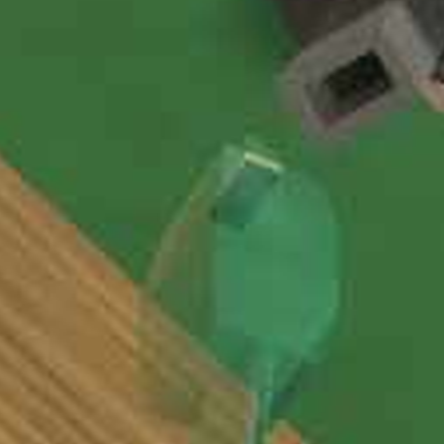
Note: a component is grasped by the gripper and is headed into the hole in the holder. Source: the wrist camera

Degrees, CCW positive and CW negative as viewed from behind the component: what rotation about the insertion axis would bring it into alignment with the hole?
-26°
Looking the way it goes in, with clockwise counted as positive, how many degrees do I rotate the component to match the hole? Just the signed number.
+26
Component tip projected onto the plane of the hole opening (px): (254, 139)
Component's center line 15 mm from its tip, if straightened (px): (191, 228)
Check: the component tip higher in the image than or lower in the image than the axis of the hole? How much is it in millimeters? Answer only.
4.3 mm lower
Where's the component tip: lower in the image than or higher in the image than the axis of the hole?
Lower
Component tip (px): (245, 152)
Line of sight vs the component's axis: 37°
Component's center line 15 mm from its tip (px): (238, 295)
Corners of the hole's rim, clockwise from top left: (299, 91), (372, 50), (396, 87), (322, 127)
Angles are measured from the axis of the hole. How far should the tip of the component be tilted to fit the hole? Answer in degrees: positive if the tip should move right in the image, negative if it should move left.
+11°
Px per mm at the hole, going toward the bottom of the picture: 13.6
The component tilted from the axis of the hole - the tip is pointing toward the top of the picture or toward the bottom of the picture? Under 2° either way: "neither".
Up
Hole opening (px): (347, 89)
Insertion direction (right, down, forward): [0.25, -0.22, 0.94]
